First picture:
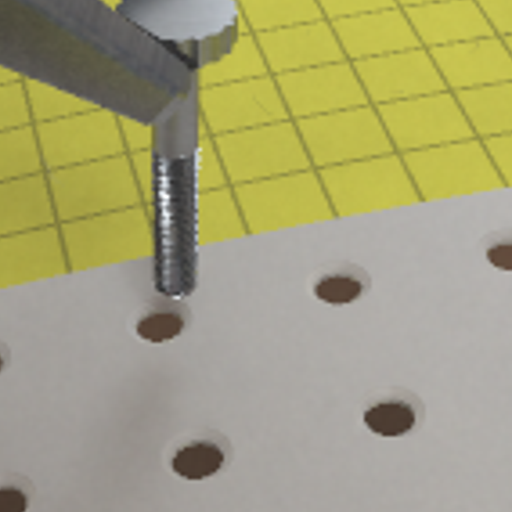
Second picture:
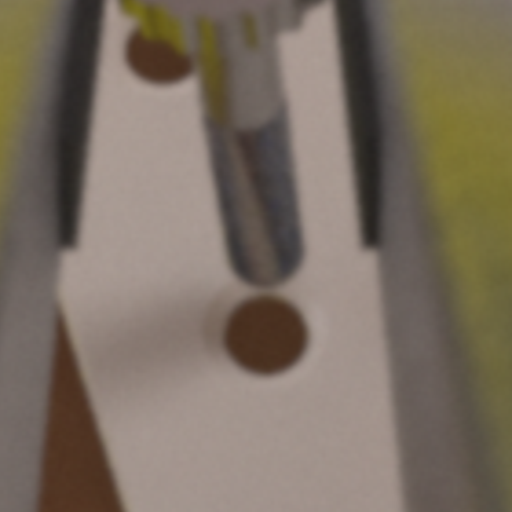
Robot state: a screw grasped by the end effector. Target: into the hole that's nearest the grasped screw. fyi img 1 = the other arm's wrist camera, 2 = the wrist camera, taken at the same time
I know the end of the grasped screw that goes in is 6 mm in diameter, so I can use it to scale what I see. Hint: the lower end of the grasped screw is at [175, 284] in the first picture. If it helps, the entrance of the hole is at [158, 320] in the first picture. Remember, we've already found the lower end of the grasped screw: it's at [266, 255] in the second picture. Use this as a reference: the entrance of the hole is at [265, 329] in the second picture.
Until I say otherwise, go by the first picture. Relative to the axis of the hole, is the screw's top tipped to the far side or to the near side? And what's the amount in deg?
2° to the far side

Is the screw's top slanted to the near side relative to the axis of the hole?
no

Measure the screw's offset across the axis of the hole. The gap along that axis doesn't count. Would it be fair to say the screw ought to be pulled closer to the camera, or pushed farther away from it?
pushed

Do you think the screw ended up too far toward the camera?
Yes

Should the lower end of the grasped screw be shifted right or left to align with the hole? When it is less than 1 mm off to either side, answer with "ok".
left

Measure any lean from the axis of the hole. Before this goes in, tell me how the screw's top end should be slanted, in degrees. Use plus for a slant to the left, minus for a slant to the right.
+6°

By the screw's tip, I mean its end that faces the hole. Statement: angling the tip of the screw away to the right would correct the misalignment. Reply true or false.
true
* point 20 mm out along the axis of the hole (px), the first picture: [142, 210]
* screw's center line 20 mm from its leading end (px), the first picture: [175, 165]
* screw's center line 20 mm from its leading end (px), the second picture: [245, 115]
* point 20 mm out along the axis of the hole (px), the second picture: [259, 222]
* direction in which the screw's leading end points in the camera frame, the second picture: [0.08, 0.61, 0.79]
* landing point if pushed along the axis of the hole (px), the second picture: [268, 291]
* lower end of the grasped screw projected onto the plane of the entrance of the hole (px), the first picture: [180, 321]

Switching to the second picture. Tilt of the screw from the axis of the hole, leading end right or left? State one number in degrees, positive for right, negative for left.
3

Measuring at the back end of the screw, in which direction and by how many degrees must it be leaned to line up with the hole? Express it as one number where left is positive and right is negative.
-3°
